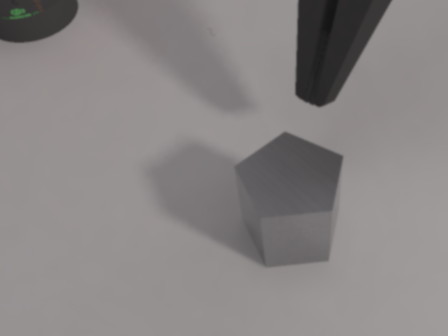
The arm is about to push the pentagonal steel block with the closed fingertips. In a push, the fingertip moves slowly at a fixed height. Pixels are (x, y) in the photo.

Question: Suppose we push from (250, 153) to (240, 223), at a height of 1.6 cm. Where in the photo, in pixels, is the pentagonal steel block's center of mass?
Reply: (291, 203)

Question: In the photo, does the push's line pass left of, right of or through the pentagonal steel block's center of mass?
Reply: Left of it

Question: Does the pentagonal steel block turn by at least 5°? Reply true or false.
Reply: true
